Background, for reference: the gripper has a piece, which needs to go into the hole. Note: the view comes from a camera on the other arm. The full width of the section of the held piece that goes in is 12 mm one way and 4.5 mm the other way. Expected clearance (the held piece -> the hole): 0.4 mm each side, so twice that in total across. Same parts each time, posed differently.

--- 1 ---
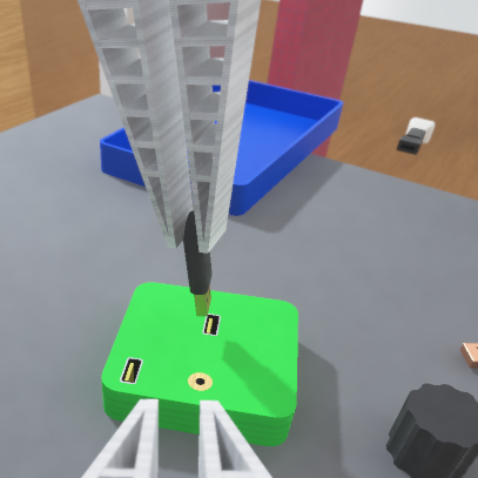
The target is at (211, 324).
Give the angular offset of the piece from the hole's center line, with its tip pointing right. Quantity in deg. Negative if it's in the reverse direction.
10
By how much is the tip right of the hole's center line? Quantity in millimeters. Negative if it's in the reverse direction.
-4.0
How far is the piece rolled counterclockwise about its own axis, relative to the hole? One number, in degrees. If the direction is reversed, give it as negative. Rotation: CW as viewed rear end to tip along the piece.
-1
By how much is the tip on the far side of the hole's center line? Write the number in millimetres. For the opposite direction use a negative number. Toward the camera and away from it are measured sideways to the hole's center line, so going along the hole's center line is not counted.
-3.2
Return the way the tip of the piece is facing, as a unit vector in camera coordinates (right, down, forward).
[0.13, 0.74, 0.66]

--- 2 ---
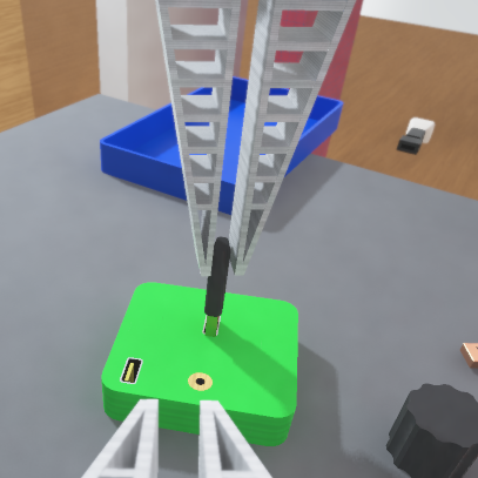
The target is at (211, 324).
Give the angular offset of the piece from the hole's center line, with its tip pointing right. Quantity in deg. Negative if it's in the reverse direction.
0
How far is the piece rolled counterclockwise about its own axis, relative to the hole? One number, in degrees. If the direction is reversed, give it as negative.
1
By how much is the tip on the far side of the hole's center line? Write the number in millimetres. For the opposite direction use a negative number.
-2.2
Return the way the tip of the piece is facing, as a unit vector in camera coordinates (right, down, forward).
[-0.04, 0.73, 0.68]

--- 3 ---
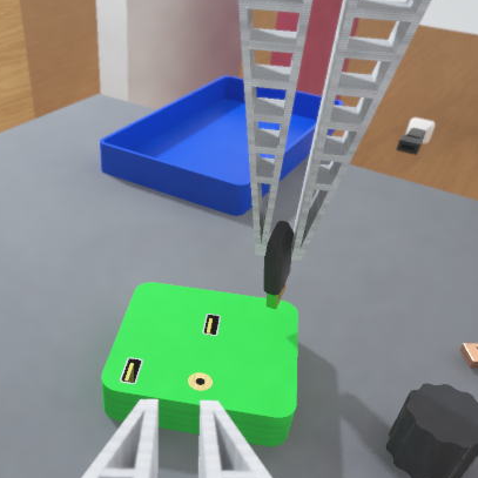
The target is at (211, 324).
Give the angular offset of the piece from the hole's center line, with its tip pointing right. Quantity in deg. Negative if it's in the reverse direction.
6
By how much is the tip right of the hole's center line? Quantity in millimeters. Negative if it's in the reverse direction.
24.9
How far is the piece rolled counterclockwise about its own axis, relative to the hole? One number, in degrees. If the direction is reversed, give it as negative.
-16
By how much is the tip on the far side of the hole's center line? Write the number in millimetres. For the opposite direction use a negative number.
12.2
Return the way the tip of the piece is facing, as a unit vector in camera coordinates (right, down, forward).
[0.14, 0.50, 0.85]

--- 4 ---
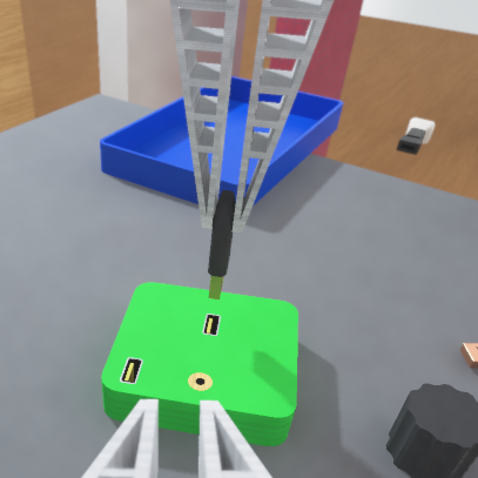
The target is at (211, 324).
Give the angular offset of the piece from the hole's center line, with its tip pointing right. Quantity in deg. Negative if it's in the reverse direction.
0
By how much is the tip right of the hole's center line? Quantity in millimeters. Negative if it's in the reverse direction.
0.0
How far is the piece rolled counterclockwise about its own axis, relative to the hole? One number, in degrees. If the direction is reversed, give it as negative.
0
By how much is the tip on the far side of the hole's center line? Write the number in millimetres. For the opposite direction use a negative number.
0.0
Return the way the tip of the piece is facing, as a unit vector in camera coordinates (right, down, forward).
[-0.04, 0.73, 0.68]

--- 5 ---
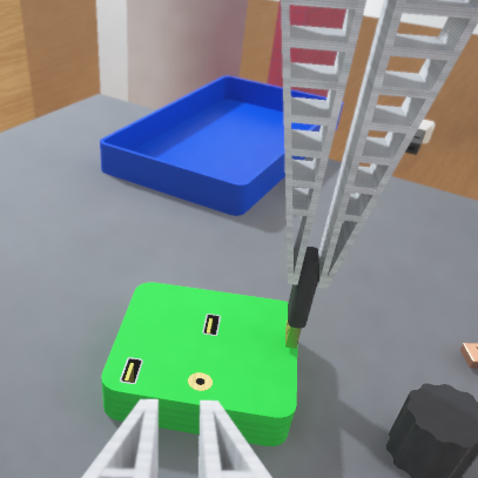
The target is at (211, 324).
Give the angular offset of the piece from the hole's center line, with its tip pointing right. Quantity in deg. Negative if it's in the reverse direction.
0
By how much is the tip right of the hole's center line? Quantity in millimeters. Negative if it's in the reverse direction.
33.4
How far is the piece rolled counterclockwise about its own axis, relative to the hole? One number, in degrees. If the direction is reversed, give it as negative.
1
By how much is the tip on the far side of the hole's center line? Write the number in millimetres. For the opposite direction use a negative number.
-1.9
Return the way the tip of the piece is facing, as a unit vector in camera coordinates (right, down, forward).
[-0.04, 0.73, 0.68]
